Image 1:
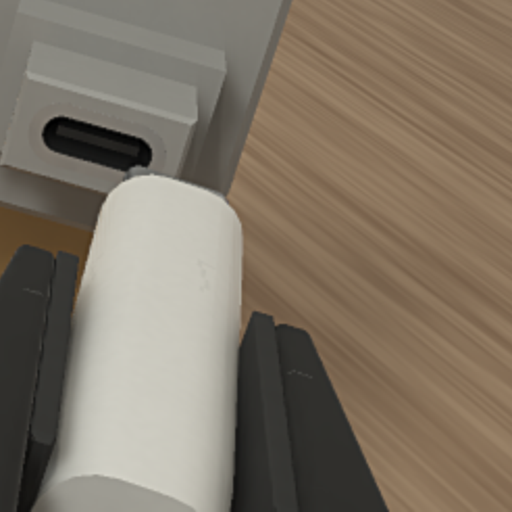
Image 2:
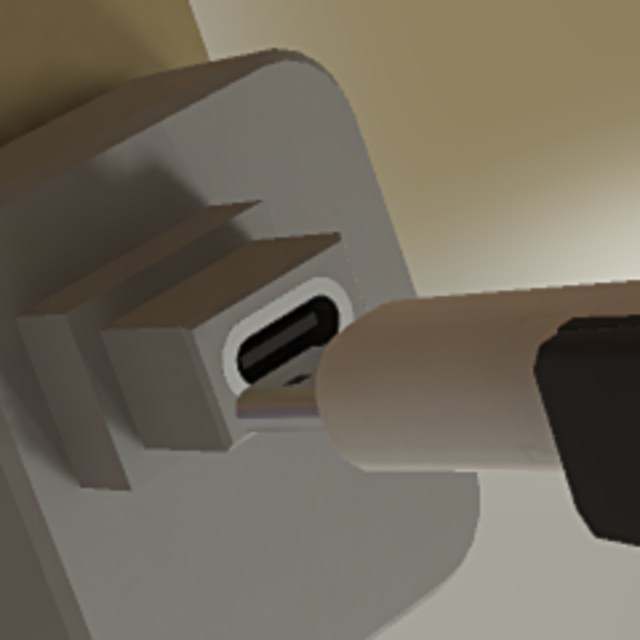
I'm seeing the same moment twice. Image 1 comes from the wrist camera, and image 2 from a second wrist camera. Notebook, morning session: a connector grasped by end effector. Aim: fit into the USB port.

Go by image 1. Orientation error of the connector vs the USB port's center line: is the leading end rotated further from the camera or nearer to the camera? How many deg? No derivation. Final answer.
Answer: Further, 1°
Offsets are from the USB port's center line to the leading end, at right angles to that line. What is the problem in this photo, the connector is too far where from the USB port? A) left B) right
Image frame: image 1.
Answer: B
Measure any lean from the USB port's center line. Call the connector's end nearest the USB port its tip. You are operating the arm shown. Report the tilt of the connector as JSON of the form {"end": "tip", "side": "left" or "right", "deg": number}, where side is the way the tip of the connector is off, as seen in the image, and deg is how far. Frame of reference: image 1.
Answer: {"end": "tip", "side": "right", "deg": 4}
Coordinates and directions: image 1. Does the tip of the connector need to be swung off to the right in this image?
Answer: No.
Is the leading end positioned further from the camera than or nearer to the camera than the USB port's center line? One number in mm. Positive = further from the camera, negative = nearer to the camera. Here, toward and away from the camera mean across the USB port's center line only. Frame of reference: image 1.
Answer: 1
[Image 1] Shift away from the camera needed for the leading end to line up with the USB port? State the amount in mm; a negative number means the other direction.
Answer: -1
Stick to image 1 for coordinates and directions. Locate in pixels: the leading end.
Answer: (176, 192)
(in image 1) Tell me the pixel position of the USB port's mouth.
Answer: (97, 144)
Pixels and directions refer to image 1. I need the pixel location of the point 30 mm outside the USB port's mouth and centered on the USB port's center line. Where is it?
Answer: (74, 331)
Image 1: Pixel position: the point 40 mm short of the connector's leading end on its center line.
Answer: (129, 498)
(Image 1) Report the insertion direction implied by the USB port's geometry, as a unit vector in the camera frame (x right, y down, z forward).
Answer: [0.04, -0.26, 0.97]
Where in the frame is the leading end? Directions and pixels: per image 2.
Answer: (281, 388)
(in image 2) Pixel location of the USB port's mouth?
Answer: (288, 340)
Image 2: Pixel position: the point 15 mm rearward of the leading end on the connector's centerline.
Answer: (503, 380)
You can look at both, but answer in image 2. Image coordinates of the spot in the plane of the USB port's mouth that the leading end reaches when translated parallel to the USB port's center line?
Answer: (216, 388)
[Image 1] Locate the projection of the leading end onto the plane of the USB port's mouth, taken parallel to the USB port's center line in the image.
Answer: (176, 164)
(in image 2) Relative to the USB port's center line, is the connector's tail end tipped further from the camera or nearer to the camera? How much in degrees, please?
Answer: Further, 3°
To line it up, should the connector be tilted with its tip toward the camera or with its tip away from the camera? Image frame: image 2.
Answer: Tilt it 3° with its tip away from the camera.
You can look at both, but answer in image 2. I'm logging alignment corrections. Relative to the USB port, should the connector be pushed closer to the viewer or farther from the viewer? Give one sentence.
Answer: It should be pushed farther from the viewer.
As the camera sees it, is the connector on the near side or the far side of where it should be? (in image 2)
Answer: the near side
